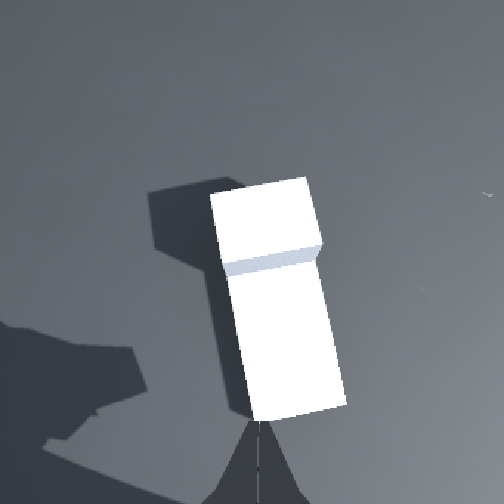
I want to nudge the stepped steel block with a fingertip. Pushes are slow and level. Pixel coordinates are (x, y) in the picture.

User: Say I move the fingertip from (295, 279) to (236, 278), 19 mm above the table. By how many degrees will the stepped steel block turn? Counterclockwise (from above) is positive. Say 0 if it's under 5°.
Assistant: 0
